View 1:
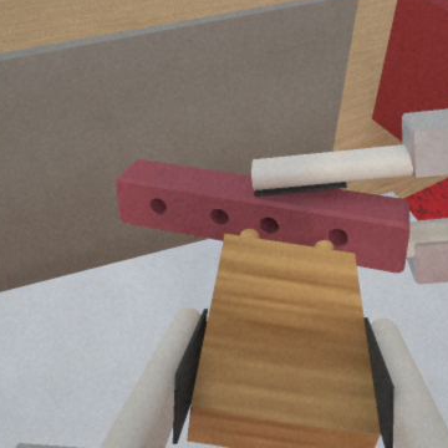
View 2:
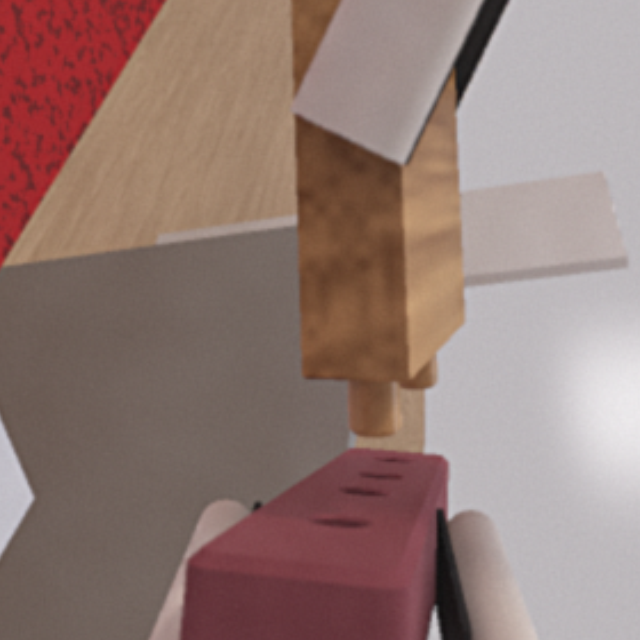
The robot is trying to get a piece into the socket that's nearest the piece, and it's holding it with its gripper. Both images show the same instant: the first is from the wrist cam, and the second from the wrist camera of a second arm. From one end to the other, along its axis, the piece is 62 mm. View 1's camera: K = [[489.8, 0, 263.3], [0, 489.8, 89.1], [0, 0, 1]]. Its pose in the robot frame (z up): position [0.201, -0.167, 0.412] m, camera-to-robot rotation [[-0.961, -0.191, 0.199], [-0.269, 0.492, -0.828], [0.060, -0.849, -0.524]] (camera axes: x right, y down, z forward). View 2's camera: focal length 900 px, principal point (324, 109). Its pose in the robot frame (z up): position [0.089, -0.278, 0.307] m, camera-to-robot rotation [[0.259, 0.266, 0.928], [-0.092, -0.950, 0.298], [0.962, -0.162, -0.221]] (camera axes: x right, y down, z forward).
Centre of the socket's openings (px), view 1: (303, 231)
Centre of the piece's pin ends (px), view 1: (287, 240)
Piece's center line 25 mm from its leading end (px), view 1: (285, 301)
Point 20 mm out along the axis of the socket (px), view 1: (291, 269)
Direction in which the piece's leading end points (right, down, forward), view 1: [0.06, -0.42, 0.90]
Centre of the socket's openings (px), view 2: (353, 504)
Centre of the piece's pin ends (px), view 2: (397, 406)
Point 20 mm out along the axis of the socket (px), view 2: (362, 347)
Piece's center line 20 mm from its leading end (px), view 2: (392, 259)
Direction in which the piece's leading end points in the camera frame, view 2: [0.03, 1.00, -0.08]
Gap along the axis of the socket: 12.5 mm
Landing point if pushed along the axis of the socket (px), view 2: (393, 504)
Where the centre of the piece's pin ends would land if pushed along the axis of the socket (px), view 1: (294, 219)

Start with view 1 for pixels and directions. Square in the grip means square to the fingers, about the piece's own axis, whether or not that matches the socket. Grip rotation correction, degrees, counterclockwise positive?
+8°

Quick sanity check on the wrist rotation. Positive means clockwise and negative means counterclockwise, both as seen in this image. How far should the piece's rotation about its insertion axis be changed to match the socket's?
-8°

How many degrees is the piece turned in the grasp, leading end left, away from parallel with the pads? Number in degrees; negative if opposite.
0

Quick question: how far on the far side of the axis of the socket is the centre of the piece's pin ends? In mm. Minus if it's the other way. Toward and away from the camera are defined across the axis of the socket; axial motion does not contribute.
-4.1

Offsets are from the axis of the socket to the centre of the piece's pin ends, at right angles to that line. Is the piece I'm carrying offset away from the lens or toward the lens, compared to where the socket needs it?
It's offset toward the lens.

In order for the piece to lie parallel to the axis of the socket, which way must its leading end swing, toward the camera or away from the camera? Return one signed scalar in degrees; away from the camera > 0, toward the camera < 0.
1

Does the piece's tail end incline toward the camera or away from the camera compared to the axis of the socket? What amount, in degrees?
1 degree away

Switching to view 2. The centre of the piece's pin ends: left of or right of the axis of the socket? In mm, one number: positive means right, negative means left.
5.2

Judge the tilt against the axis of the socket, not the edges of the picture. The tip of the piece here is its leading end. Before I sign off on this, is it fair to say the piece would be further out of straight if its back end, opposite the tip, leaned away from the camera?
No

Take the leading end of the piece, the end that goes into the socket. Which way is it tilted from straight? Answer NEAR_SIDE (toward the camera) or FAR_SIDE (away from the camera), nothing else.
FAR_SIDE
